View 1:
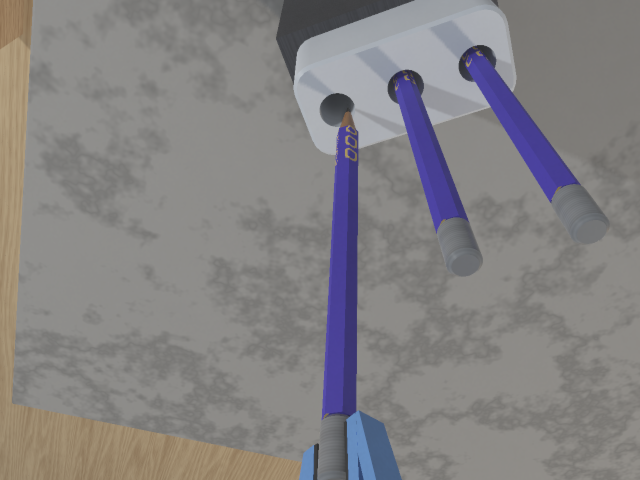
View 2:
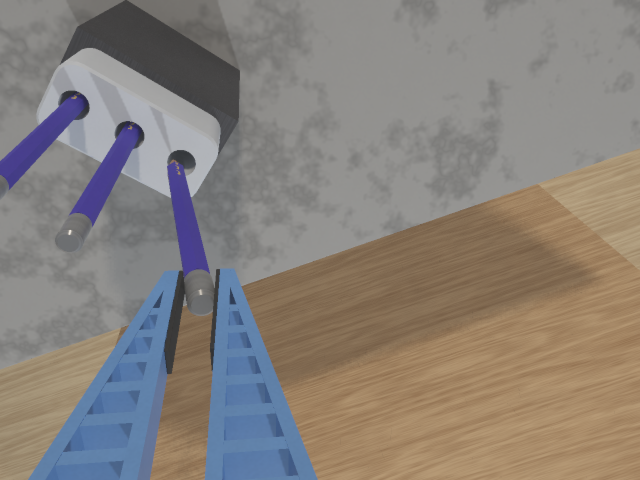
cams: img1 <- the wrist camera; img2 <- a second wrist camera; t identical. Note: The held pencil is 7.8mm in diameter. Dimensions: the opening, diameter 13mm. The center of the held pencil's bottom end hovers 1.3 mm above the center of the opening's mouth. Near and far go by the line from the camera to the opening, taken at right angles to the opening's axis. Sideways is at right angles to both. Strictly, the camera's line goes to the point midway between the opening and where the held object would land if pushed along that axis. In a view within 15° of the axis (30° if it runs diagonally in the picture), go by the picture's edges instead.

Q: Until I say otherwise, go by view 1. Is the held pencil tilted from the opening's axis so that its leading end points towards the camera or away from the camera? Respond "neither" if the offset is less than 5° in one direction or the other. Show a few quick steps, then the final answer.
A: Leading end at (348,108)
50 mm back along its center line: (345,198)
If it were straight, that would be at (355,175)
The difference has a component of 23.8 px away from the camera
At about 2.94 px/mm, that's 23.8 / 2.94 = 8.1 mm
Its back end leans asin(8.1 / 50) = 9° that way, so its leading end points towards the camera
Answer: towards
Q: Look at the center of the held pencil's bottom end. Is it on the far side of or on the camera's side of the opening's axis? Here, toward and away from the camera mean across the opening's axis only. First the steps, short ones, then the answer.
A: View 1: leading end at (348,108), opening at (337,110)
View 2: leading end at (173,159), opening at (181,163)
Let g be the gap along the axis, d the offset away from view 1's camera, and s the offset to the right in view 1
s ≈ 4.0 mm
In view 1 it looks -0.5 mm out along the axis: 0.38 g + 0.92 d - 0.02 s = -0.5
In view 2 it looks -0.4 mm out along the axis: 0.36 g - 0.83 d - 0.43 s = -0.4
Solving: g = 1.3 mm, d = -1.0 mm
Answer: camera's side
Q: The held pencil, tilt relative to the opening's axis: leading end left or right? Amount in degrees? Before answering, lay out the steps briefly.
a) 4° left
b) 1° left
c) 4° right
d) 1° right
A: Leading end at (348,108)
50 mm back along its center line: (345,198)
If it were straight, that would be at (355,175)
The difference has a component of 11.5 px left
At about 3.39 px/mm, that's 11.5 / 3.39 = 3.4 mm
Its back end leans asin(3.4 / 50) = 4° that way, so its leading end points right
Answer: c
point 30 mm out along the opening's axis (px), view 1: (339,146)
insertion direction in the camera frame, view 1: [0.00, -0.58, 0.82]
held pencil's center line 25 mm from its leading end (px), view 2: (176,175)
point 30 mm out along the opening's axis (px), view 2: (174,188)
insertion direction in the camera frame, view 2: [-0.12, -0.46, 0.88]
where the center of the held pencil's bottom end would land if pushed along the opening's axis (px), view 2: (173,158)
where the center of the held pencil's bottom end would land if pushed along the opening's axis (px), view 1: (348,106)
